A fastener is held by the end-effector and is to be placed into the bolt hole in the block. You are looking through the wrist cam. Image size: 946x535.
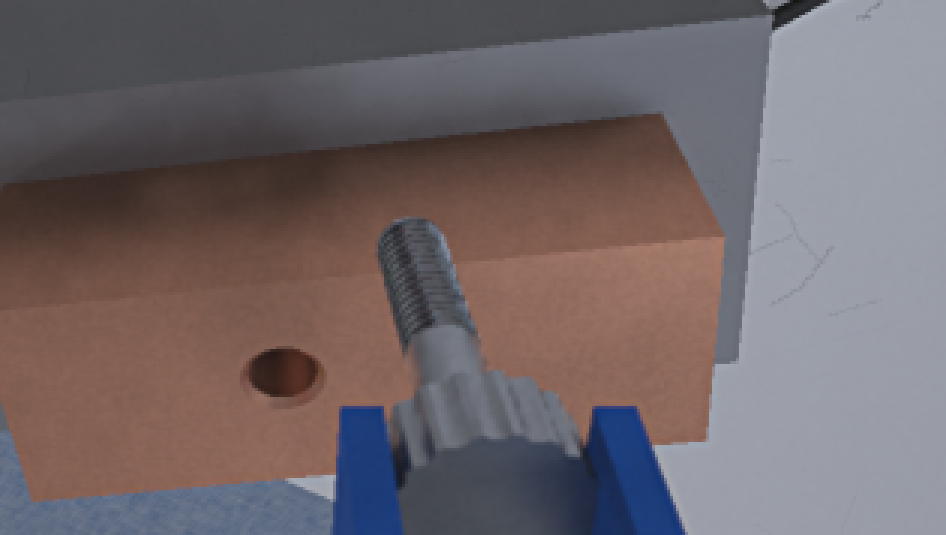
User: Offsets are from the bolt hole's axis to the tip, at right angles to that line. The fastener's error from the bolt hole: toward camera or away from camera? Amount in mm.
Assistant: Toward camera, 19.8 mm.

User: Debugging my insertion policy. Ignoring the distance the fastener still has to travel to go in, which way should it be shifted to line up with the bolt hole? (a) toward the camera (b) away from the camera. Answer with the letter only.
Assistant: b

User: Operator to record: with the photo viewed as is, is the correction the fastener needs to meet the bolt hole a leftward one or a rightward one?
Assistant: Leftward

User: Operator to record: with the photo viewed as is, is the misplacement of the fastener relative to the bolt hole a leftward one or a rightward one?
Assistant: Rightward

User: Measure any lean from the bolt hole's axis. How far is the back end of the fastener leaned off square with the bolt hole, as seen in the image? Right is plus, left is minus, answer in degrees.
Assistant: 3°

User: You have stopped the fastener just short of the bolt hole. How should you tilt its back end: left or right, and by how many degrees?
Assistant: Left, 3°

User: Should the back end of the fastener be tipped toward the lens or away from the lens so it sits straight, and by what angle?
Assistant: Away from the lens, 5°
